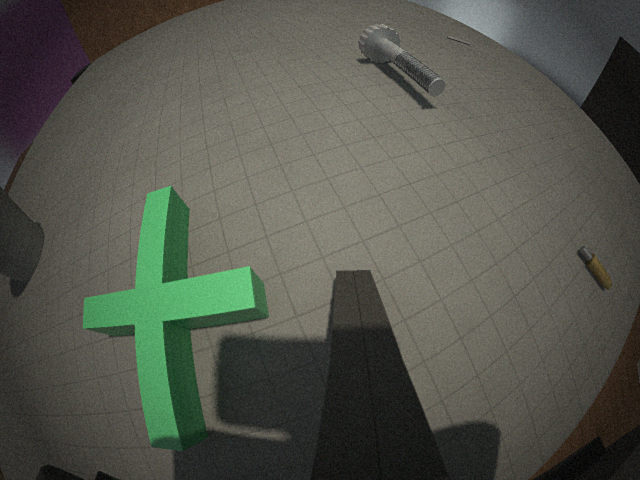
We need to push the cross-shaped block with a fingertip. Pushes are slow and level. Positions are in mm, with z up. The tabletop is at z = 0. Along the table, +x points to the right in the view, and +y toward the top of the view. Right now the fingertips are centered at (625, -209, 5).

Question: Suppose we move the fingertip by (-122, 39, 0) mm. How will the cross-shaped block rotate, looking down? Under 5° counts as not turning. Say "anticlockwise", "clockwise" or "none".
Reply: anticlockwise

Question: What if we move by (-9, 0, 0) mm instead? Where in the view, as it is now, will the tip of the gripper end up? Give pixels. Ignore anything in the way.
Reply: (328, 278)
